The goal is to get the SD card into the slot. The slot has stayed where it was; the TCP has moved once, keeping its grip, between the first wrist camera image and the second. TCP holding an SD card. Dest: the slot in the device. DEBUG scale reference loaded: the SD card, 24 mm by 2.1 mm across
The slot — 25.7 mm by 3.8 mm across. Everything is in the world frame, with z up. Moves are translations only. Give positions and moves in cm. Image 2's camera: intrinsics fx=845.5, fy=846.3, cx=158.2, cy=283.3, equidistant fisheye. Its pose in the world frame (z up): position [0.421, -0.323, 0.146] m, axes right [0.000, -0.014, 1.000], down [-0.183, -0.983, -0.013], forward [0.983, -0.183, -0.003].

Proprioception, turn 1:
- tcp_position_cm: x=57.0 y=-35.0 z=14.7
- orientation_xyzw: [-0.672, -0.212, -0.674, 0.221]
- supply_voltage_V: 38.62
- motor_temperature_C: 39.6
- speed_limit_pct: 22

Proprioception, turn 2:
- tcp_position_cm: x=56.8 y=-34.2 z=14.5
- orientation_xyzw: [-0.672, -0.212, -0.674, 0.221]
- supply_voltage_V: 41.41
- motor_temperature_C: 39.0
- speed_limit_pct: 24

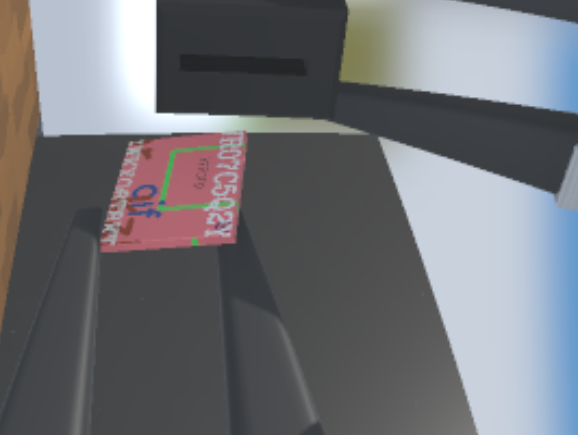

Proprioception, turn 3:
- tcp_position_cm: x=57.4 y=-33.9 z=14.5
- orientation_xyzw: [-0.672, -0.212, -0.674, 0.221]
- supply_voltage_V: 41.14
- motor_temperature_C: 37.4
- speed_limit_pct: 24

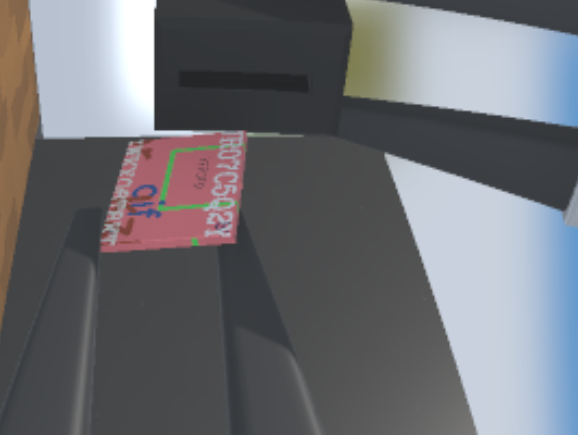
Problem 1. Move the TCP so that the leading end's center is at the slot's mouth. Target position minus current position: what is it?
x=-0.7 y=1.1 z=1.1
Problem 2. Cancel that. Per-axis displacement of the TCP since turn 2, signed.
x=0.6 y=0.3 z=0.0
